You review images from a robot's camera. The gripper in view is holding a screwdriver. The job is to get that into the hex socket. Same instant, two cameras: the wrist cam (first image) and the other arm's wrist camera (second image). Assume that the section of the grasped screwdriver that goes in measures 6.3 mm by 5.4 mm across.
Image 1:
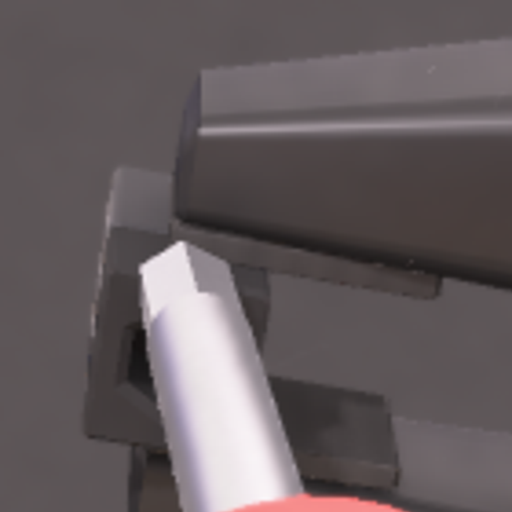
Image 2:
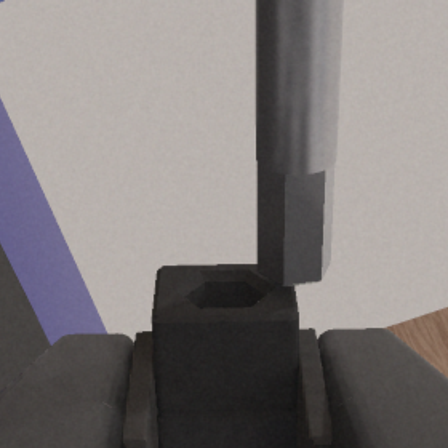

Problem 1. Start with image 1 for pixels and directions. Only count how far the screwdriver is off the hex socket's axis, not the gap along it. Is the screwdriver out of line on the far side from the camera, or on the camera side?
On the camera side, 6 mm.
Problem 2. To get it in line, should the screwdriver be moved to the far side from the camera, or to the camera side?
To the far side from the camera, 6 mm.
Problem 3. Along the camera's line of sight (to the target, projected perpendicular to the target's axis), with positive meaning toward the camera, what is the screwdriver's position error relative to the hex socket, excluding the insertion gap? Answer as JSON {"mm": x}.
{"mm": 6}
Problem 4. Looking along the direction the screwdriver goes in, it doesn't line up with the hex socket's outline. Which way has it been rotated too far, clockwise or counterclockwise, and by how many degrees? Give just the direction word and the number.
counterclockwise 11
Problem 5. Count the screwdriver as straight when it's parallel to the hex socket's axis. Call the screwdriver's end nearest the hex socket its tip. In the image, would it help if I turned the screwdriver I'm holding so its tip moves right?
Yes
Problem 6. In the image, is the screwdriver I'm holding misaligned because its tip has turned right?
No
